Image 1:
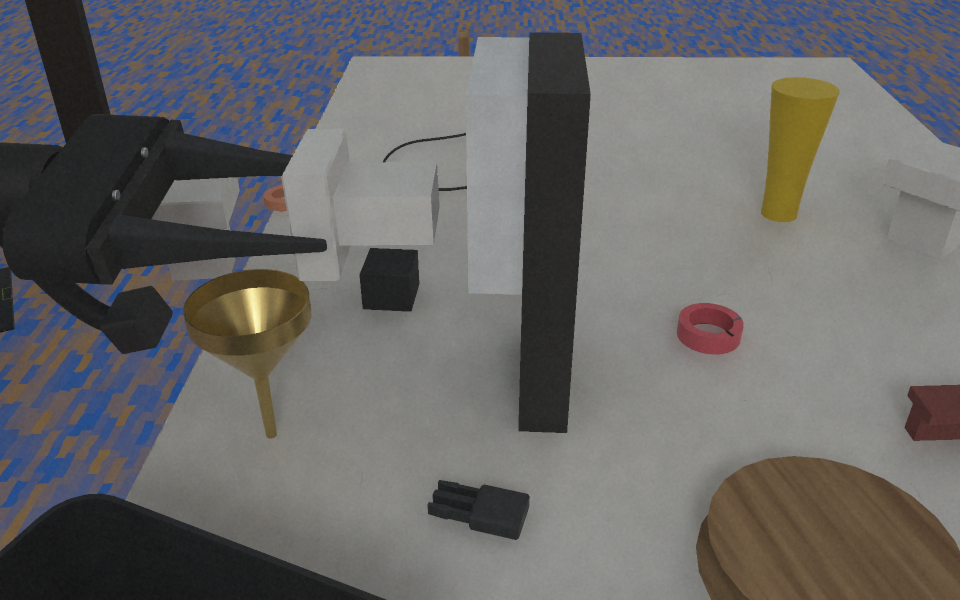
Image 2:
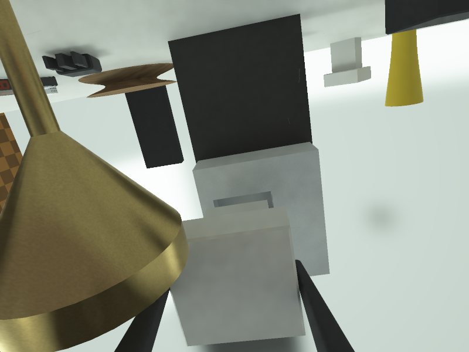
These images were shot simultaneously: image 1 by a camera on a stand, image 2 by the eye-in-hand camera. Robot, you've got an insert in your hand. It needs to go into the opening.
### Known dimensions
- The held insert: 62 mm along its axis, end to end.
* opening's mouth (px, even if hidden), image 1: (471, 195)
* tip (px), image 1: (435, 202)
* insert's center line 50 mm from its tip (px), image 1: (328, 203)
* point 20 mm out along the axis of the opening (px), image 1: (428, 194)
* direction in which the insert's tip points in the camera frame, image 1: [1.00, 0.00, -0.05]
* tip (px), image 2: (239, 222)
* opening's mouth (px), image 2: (245, 213)
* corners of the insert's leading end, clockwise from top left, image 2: (206, 208), (267, 199), (272, 235), (214, 243)
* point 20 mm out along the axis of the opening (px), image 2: (245, 227)
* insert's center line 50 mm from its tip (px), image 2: (235, 273)
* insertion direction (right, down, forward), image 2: [0.03, -0.31, 0.95]
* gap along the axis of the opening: 16.6 mm
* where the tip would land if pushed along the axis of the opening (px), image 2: (240, 210)
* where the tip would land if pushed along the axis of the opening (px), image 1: (471, 203)
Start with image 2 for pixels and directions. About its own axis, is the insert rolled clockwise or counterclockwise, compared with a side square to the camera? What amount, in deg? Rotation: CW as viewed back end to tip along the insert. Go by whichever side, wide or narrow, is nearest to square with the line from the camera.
counterclockwise, 15 deg
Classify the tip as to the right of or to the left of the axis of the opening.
left
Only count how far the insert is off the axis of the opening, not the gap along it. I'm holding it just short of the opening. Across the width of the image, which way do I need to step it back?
To the right.
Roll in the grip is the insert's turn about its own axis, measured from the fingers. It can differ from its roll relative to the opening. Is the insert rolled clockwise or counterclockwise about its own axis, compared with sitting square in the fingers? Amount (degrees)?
counterclockwise, 11 deg
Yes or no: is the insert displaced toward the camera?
Yes
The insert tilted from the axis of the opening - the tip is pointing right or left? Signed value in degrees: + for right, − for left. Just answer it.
2
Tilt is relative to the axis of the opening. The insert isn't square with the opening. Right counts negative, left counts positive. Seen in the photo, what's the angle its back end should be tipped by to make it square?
-2°
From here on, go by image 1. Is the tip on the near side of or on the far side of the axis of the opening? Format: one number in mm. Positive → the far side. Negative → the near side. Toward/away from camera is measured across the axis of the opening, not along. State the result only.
-1.5
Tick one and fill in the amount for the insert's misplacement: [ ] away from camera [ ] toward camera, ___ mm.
Toward camera, 1.5 mm
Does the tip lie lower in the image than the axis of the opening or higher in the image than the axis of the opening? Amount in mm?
lower, 3.6 mm
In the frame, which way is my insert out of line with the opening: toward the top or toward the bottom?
bottom
